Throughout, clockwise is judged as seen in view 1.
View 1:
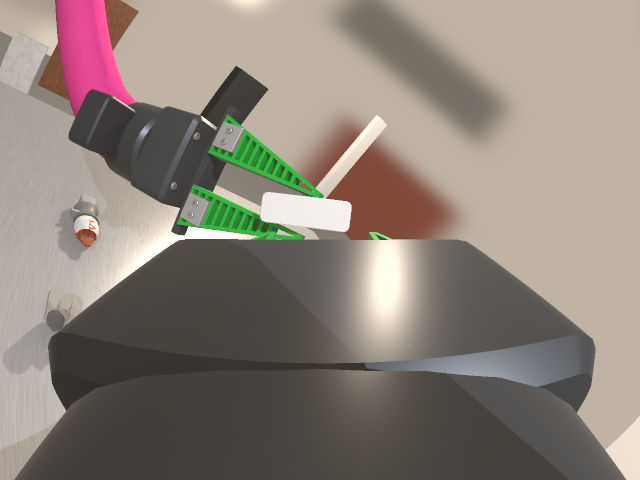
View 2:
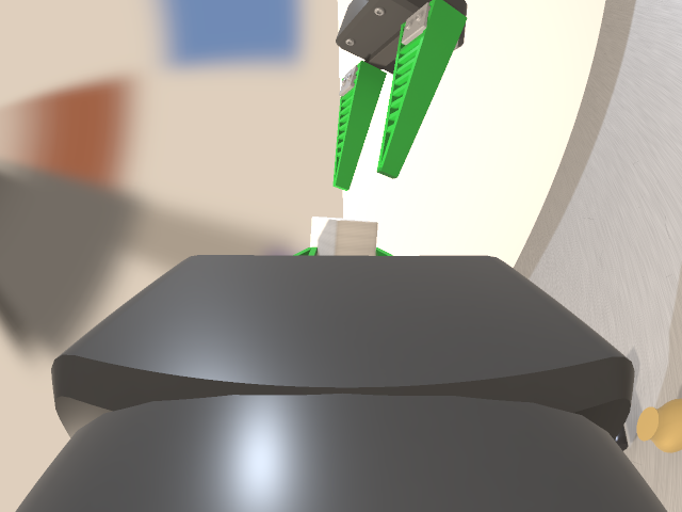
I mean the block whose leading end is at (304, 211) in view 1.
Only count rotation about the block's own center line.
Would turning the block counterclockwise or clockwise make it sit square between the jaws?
Clockwise

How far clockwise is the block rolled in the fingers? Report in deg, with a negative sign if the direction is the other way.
-17
